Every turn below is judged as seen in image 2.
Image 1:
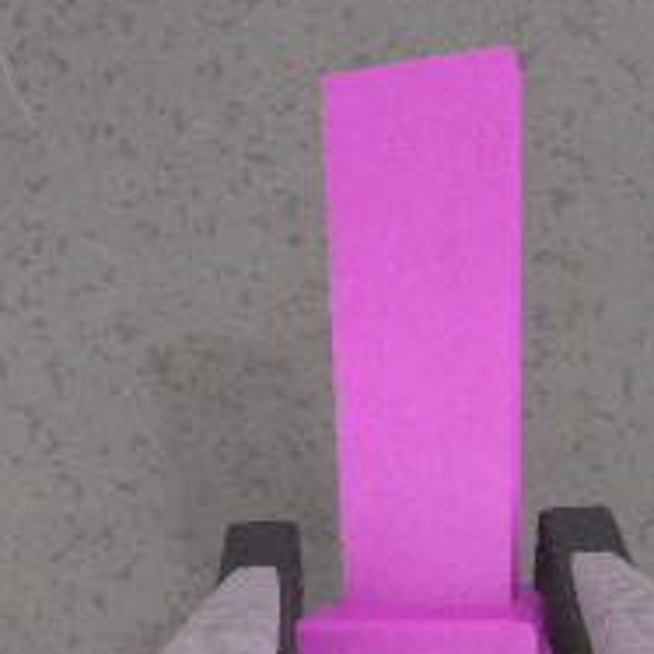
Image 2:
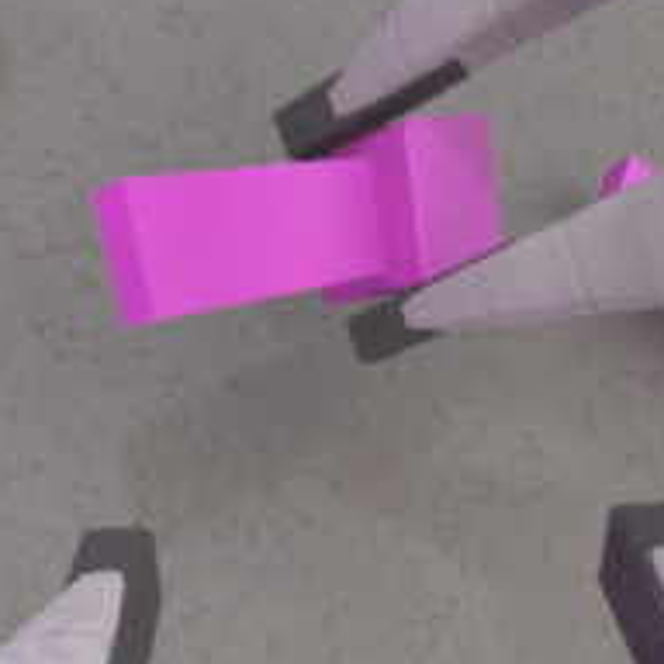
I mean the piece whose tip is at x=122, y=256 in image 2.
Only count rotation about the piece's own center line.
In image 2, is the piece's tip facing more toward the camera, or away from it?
Toward
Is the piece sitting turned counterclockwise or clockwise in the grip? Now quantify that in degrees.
Clockwise, 15 degrees
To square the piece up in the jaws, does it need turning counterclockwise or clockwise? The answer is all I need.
Counterclockwise
